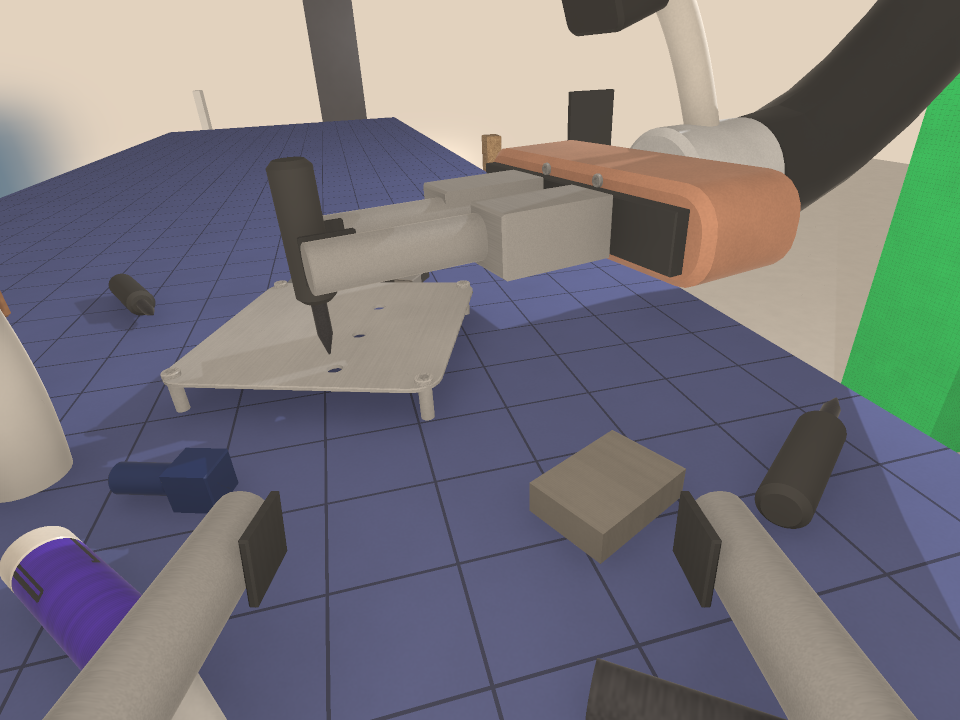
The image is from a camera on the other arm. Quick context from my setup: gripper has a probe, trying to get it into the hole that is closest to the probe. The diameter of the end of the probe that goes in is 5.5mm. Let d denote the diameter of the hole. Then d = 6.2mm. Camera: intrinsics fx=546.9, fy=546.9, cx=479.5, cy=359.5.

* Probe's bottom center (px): (329, 353)
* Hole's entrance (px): (334, 368)
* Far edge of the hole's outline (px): (333, 365)
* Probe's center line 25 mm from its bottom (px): (315, 289)
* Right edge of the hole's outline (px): (342, 367)
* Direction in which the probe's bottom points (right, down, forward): [0.06, 0.88, 0.48]
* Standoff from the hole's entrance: 8.0 mm
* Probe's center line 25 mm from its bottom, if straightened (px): (316, 289)
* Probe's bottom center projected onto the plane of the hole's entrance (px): (333, 372)

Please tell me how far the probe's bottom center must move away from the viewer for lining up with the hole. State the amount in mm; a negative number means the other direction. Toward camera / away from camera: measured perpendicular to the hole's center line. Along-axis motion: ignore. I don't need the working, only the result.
+3.0

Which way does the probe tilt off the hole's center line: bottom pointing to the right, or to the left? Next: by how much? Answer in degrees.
1 degree right
